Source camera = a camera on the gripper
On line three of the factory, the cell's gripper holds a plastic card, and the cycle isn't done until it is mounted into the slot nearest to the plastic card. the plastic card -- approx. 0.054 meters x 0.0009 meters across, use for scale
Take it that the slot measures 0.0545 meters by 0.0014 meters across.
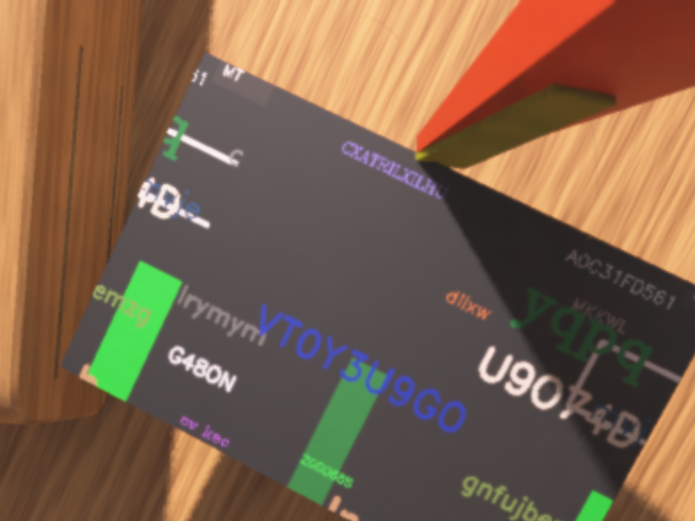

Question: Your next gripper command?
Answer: Tilt the plastic card's back end 20 degrees toward the top of the picture and 6 degrees away from the viewer, pivoting on its leading end. Move the plastic card 1 mm toward the bottom of the picture and 5 mm away from the viewer. Then slide it straight in.
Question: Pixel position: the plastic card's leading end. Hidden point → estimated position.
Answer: (131, 213)
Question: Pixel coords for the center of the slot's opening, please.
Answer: (68, 215)
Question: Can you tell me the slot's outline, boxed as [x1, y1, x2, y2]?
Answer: [54, 49, 82, 373]
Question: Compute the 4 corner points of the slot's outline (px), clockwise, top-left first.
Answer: (79, 49), (82, 52), (57, 373), (54, 373)
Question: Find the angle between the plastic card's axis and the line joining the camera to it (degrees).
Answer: 65
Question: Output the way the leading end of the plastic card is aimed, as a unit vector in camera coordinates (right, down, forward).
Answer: [-0.88, -0.46, 0.09]
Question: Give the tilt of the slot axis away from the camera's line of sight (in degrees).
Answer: 66
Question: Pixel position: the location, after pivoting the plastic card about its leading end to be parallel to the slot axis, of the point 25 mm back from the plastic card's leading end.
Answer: (287, 227)
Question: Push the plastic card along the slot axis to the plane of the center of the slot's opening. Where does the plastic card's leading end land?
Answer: (55, 205)
